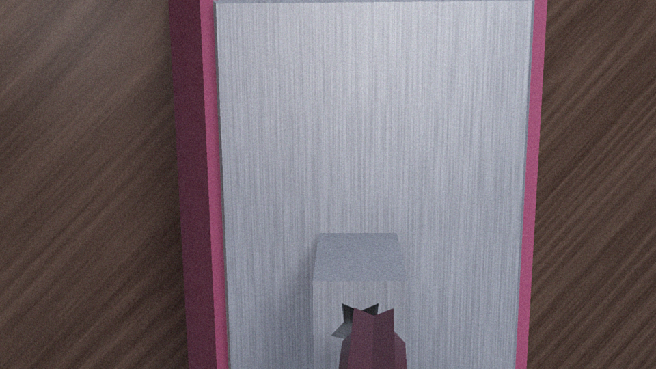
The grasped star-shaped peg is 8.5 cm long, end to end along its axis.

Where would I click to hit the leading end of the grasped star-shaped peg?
[373, 331]
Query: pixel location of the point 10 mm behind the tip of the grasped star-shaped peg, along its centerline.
[372, 364]
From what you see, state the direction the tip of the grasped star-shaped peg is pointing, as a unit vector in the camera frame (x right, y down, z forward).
[0.07, -0.23, 0.97]
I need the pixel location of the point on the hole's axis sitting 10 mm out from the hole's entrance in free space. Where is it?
[361, 355]
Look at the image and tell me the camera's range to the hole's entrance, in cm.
11.8 cm
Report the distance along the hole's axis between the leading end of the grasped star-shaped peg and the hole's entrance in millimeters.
10.7 mm
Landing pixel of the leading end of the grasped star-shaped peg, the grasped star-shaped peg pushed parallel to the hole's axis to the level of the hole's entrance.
[371, 303]
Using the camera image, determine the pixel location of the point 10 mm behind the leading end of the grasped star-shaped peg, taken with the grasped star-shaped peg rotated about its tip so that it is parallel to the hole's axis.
[376, 363]
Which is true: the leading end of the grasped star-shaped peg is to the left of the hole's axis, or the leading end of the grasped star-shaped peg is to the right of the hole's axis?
Right
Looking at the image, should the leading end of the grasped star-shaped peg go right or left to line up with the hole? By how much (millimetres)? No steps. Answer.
Left, 2.0 mm
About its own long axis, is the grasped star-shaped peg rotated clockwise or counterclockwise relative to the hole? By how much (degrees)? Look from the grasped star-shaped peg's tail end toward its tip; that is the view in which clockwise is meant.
0°
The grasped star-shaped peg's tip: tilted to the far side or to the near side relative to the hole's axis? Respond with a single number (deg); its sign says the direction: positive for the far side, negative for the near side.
0
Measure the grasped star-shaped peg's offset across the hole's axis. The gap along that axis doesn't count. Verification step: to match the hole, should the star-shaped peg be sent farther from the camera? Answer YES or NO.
YES
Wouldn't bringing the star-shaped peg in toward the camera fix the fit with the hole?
No
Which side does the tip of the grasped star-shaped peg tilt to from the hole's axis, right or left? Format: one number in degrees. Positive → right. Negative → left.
3
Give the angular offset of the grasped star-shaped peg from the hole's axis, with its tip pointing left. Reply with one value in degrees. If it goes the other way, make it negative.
-3
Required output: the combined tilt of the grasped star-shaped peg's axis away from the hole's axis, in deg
3°
